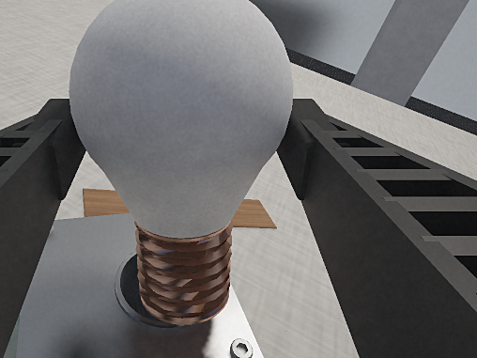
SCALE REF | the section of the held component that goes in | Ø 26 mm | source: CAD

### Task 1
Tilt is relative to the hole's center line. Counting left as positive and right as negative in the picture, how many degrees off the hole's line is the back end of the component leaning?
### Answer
9°
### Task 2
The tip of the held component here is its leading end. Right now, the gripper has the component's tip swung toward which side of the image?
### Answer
Right
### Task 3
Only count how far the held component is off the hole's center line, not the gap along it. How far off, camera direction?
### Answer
6 mm too close to the camera.
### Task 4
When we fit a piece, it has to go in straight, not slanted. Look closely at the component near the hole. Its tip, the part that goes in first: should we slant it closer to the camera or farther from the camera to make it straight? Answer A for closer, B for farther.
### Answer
B
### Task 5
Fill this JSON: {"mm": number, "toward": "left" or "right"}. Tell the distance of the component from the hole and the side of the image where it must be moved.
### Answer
{"mm": 6, "toward": "left"}
